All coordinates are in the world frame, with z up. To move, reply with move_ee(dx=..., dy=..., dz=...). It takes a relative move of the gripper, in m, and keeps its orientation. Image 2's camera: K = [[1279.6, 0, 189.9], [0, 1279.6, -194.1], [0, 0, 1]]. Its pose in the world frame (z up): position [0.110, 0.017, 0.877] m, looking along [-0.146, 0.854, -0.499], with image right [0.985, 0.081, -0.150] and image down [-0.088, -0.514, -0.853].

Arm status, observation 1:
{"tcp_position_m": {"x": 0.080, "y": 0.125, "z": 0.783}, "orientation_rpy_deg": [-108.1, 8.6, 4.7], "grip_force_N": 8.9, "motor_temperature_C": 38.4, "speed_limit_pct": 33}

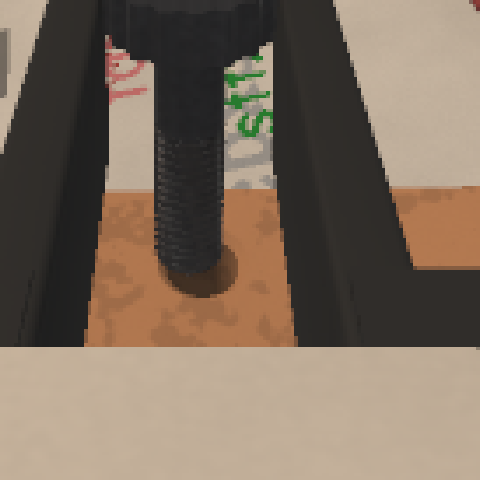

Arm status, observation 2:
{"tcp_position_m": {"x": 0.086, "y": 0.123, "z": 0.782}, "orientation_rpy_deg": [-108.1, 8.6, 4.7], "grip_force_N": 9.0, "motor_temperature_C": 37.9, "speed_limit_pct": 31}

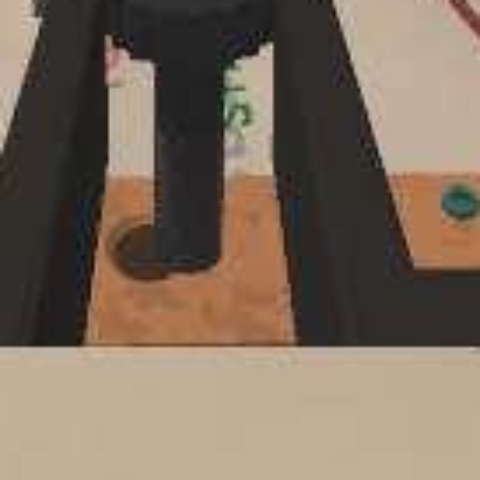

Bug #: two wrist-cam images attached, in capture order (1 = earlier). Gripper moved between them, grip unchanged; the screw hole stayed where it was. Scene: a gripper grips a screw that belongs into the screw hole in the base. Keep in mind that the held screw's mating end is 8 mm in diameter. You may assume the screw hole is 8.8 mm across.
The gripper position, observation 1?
{"x": 0.080, "y": 0.125, "z": 0.783}
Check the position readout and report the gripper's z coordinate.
0.782 m
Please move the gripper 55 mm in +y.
move_ee(dx=0.000, dy=0.055, dz=0.000)
